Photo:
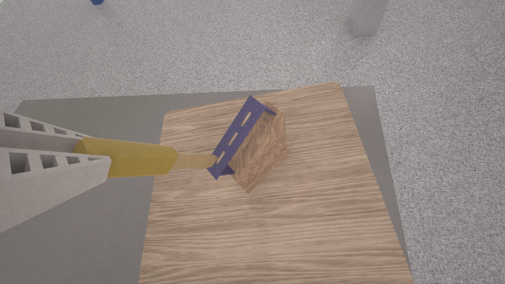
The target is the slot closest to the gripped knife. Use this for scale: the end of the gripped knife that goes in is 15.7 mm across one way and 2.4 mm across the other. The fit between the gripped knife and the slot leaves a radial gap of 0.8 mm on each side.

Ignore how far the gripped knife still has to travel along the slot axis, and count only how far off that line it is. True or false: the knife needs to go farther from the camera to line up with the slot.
True
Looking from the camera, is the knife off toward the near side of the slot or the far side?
Near side
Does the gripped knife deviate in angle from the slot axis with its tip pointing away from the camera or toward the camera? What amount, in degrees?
Away, 6 degrees
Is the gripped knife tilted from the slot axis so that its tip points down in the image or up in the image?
Down
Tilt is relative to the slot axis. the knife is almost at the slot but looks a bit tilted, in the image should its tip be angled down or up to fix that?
its tip should be angled up.
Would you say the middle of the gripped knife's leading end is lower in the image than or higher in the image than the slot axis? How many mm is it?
Lower, 4 mm
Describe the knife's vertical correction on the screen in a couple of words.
Move it up
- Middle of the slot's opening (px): (219, 157)
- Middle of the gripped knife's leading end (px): (215, 161)
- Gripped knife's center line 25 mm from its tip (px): (199, 161)
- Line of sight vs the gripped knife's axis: 36 degrees
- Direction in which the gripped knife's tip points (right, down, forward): [0.42, 0.10, 0.90]
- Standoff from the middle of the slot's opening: 11 mm
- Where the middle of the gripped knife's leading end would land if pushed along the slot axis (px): (222, 161)
